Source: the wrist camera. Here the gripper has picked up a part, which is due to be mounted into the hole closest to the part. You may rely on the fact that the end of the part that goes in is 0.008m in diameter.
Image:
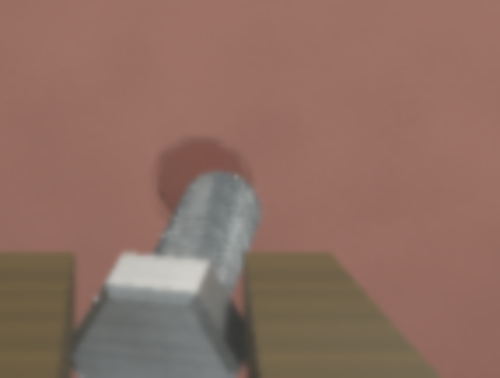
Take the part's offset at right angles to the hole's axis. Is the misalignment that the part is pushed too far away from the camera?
No
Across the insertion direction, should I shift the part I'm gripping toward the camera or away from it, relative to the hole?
I should shift it away from the camera.
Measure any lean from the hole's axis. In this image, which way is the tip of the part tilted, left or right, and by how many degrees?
Right, 10 degrees
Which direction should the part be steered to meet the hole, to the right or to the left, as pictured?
It should be steered to the left.
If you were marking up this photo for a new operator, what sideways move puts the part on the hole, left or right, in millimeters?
Left, 2 mm
